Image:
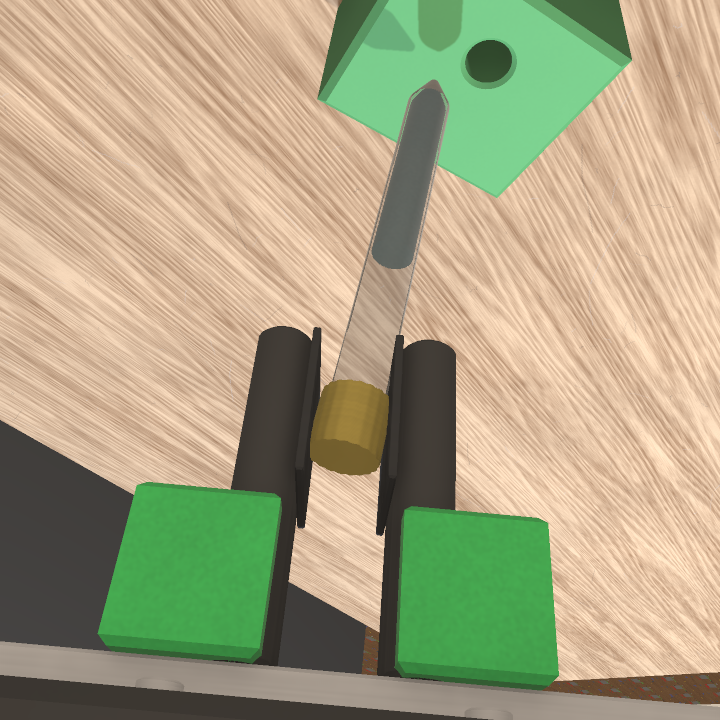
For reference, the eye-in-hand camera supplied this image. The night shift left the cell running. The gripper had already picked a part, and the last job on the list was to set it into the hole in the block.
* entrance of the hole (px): [488, 64]
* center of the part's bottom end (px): [433, 84]
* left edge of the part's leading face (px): [428, 83]
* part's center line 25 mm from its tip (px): [416, 156]
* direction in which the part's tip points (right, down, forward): [0.20, -0.81, 0.55]
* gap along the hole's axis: 8.1 mm
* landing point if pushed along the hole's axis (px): [435, 64]
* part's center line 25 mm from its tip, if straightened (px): [429, 153]
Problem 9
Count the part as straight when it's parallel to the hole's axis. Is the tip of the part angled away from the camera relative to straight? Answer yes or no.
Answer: no
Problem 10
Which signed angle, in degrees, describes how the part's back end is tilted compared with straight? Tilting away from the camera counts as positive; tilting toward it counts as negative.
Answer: +2°
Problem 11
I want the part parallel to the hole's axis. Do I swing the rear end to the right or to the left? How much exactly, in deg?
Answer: 6° right
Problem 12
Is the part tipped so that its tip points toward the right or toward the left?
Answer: Its tip points toward the right.
